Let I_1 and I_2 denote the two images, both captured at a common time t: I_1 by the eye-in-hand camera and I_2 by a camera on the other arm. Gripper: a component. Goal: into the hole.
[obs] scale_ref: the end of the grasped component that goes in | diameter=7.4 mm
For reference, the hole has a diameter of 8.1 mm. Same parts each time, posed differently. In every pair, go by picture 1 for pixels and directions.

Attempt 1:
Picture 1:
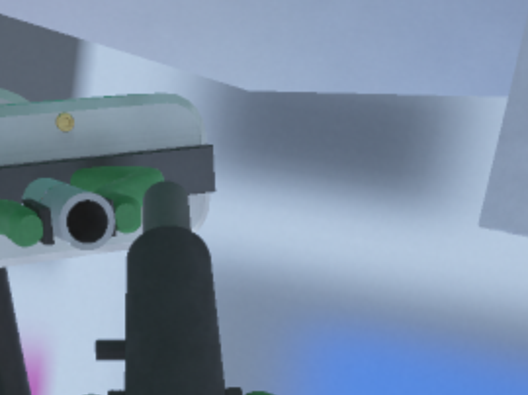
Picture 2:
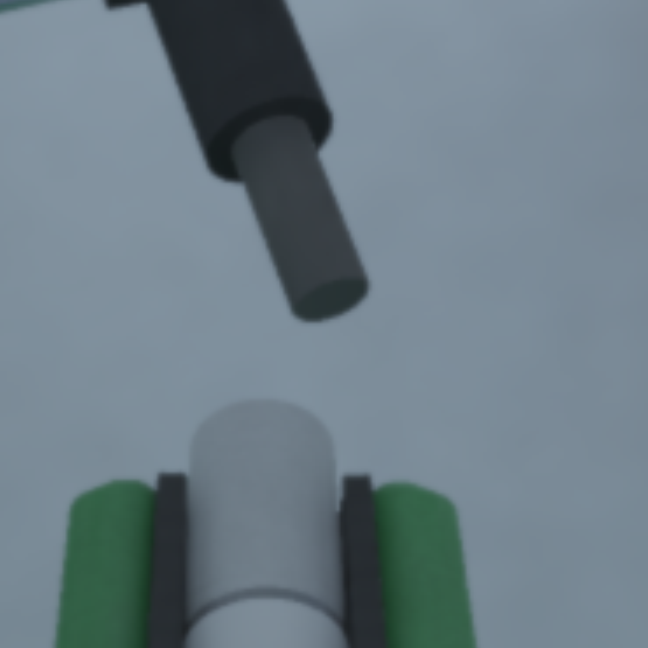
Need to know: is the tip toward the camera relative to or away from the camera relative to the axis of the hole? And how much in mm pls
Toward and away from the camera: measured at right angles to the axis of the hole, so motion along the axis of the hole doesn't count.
Away, 3.4 mm

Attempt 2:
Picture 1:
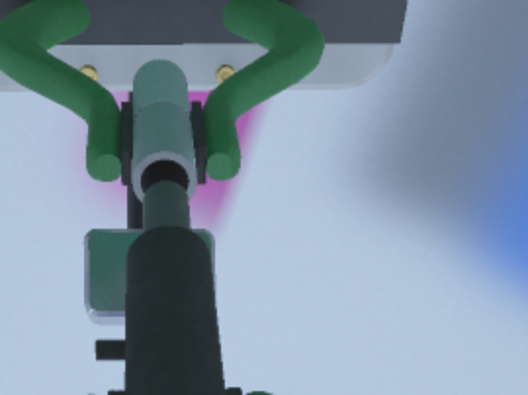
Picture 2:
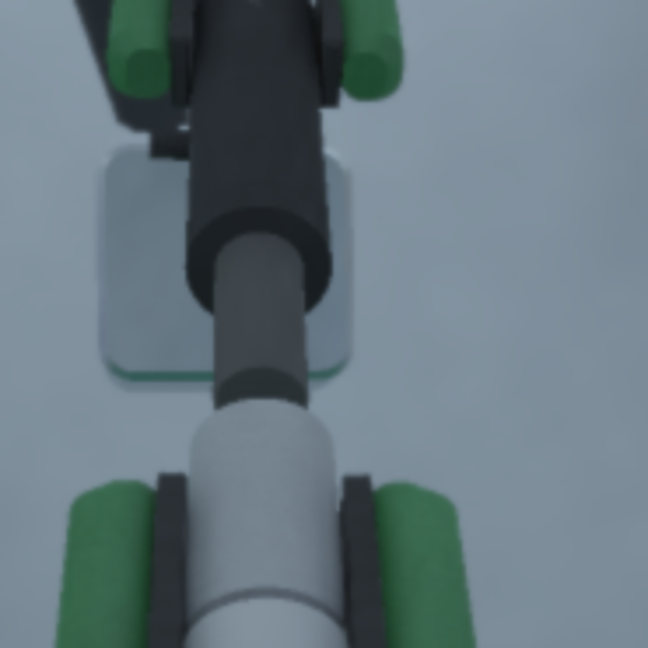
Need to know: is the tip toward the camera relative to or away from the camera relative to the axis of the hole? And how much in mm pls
0.0 mm

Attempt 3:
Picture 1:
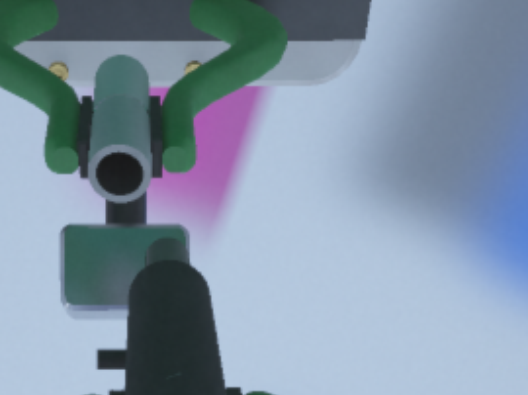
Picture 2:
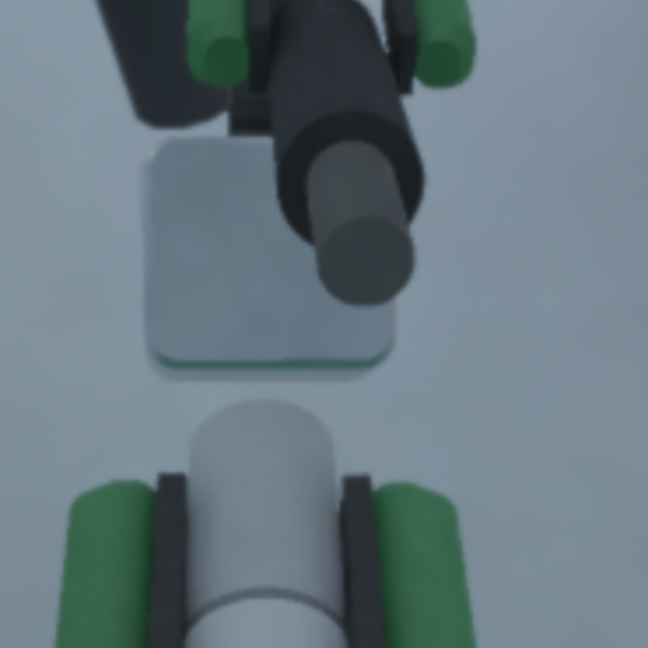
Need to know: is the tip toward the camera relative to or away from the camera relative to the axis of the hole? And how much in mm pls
Away, 9.6 mm

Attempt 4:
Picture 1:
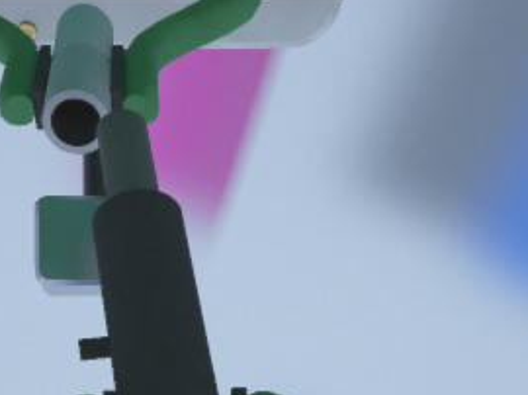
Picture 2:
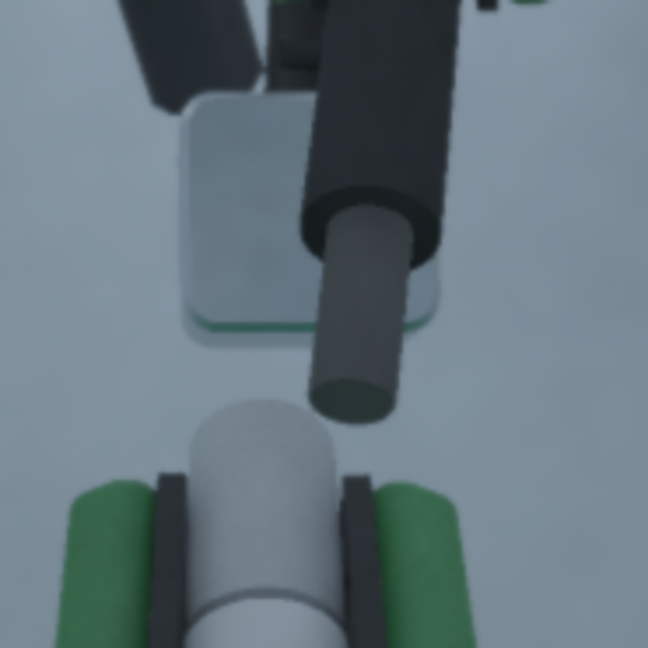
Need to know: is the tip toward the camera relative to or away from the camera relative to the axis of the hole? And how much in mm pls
Toward, 6.0 mm

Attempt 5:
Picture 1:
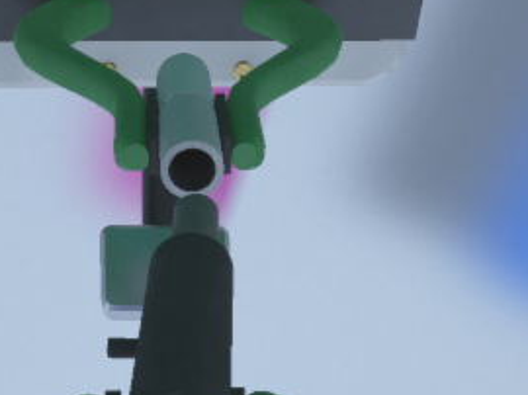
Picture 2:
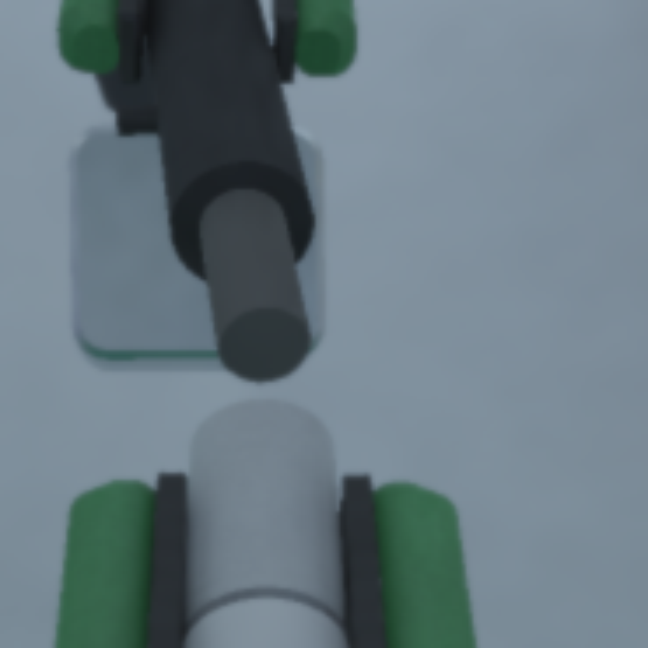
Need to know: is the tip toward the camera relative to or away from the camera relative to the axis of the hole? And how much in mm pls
Away, 2.2 mm

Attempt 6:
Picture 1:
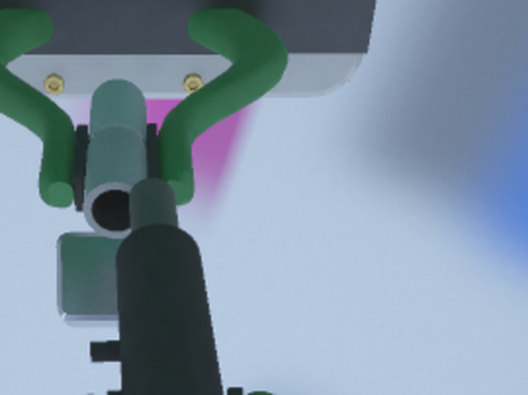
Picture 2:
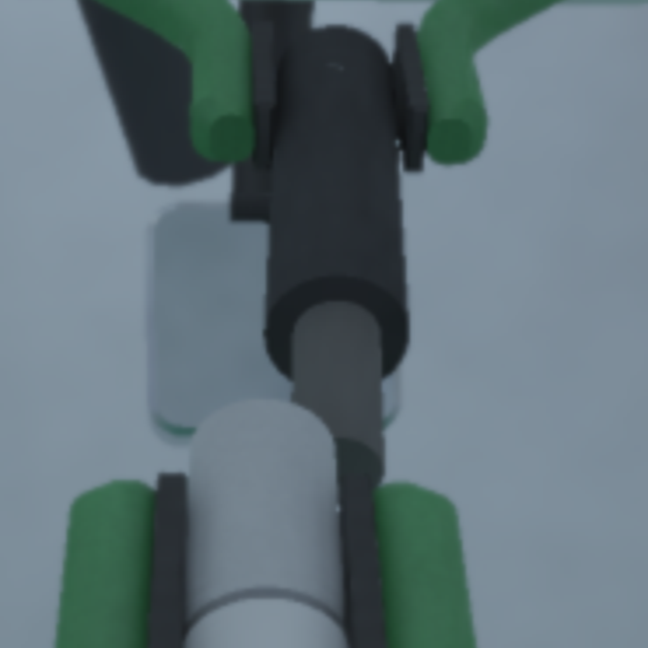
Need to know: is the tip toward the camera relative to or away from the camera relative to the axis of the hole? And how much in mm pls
Toward, 4.4 mm
